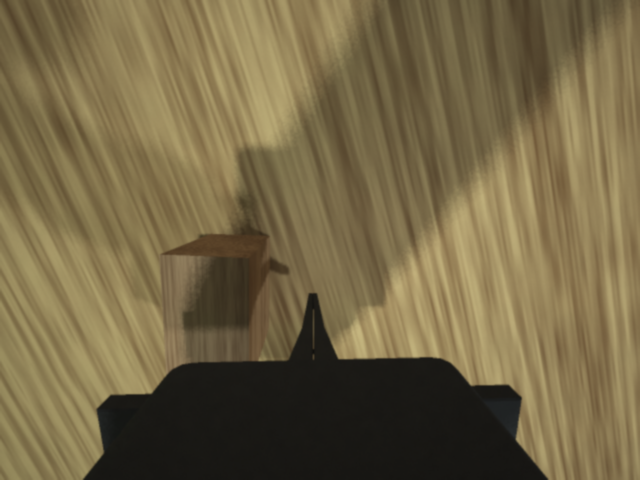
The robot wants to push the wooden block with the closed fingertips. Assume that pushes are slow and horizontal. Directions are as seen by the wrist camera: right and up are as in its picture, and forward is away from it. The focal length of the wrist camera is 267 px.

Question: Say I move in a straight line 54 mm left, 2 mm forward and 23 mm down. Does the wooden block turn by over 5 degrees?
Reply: Yes

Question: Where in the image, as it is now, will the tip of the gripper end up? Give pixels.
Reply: (230, 330)

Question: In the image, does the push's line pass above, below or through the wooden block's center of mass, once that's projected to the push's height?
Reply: Below it
